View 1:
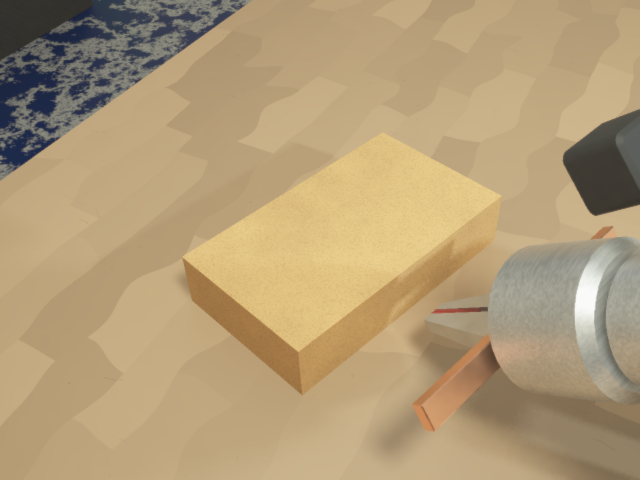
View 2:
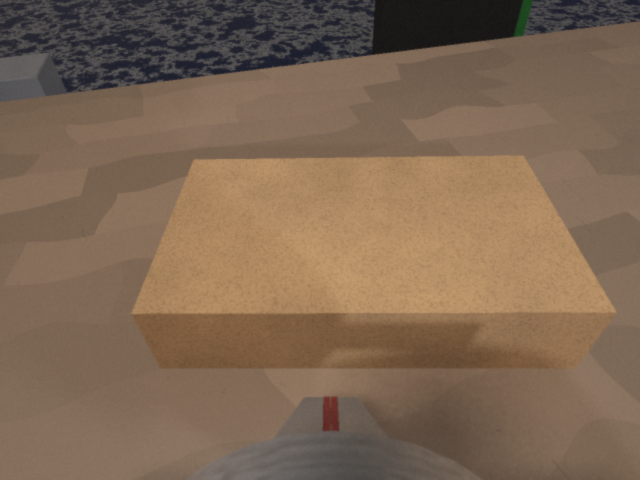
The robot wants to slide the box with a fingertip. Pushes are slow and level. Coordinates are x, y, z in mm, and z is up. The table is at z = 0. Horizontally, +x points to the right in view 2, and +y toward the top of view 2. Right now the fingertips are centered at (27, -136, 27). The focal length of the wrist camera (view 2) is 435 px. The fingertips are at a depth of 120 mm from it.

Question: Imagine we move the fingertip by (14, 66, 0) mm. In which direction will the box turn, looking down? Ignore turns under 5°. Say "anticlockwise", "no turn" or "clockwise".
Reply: no turn

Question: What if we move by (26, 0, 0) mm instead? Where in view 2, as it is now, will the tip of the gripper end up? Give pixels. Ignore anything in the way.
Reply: (426, 406)

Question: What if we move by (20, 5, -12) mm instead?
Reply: (395, 408)
